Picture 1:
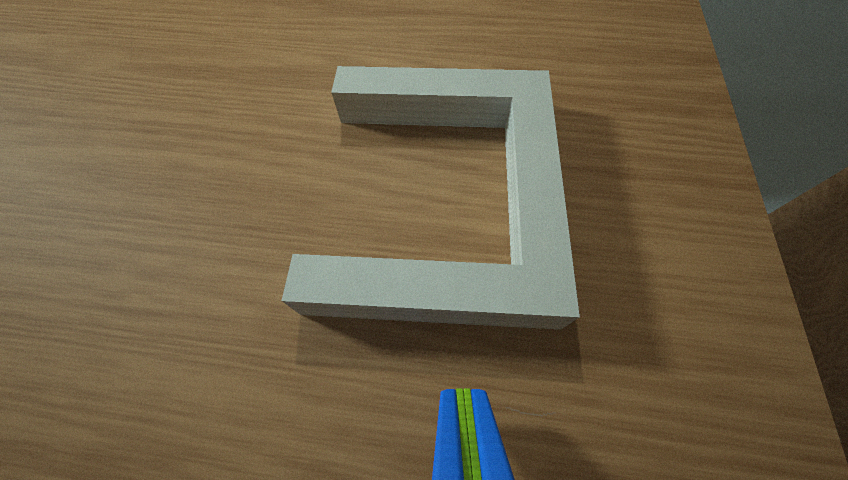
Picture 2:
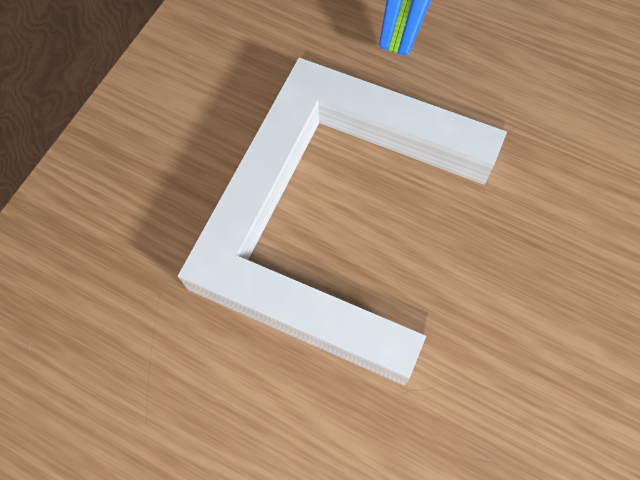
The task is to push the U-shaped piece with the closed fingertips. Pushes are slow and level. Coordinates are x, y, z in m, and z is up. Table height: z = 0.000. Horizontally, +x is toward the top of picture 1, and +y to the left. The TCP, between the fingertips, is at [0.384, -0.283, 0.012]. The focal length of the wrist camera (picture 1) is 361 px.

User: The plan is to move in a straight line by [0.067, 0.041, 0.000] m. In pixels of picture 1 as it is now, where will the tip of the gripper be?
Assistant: [358, 224]

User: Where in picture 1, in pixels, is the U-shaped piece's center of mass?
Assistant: [463, 182]

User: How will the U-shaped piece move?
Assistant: It slides, and turns clockwise by about 25° (seen from above).

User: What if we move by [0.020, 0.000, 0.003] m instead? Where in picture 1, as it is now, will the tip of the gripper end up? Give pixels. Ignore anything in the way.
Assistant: [461, 336]

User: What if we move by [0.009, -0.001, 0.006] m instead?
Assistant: [466, 364]
